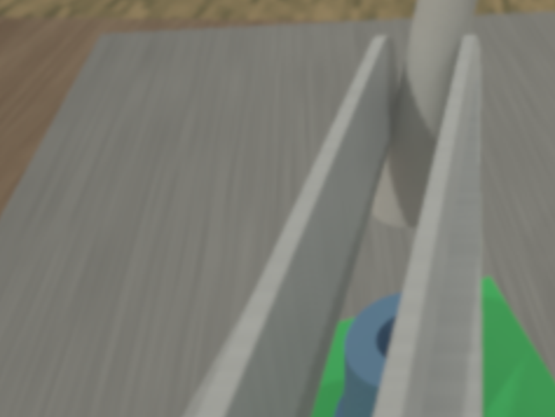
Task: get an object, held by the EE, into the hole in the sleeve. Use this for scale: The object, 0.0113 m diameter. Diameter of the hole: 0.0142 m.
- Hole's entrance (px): (410, 337)
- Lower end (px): (401, 213)
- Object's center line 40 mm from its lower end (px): (443, 19)
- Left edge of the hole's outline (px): (376, 339)
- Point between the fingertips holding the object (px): (433, 63)
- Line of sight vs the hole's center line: 47.4°
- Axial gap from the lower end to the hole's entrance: 30 mm
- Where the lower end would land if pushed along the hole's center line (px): (396, 340)

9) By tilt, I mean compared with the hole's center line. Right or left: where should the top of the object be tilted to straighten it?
left

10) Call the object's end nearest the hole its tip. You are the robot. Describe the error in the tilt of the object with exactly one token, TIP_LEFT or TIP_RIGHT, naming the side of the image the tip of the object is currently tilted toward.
TIP_LEFT

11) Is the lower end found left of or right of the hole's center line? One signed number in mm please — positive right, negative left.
-3

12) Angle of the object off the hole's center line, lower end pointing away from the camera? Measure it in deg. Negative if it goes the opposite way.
-9.3

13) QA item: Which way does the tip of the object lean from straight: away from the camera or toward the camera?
The tip leans 9.3° toward the camera.
